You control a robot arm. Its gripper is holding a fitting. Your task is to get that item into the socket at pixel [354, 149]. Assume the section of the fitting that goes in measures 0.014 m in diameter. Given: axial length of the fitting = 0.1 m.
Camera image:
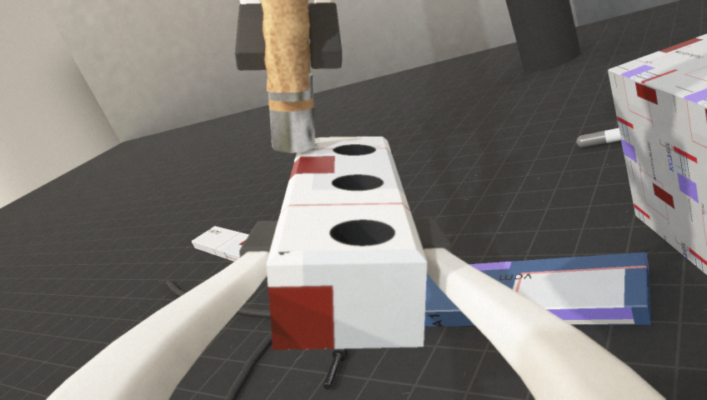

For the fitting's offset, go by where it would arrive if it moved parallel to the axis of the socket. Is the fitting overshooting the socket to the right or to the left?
left
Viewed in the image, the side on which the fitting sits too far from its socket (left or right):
Left
